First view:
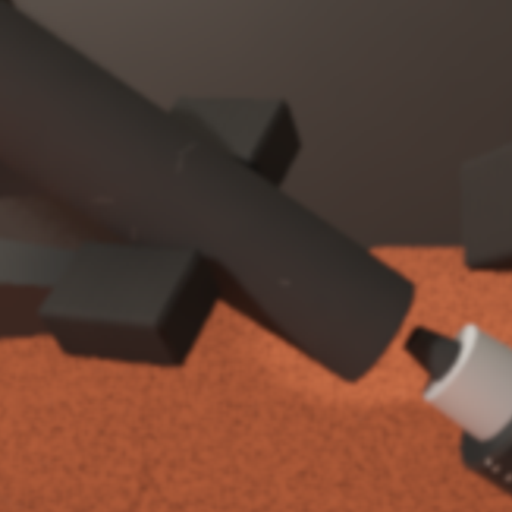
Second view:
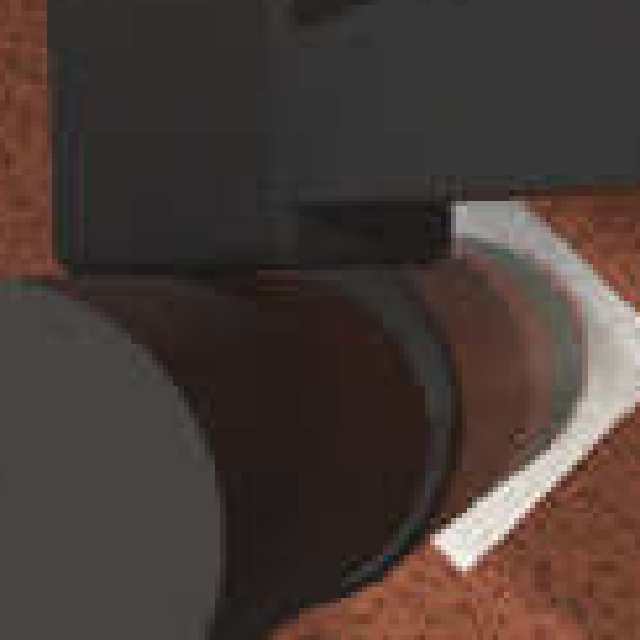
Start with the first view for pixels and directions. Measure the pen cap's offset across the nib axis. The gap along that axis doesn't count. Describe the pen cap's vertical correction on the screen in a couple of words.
Move it up
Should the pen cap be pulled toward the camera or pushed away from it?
pulled
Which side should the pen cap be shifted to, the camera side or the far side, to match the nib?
The camera side, 2 mm.
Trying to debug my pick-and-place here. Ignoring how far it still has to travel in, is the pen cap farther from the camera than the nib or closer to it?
Farther
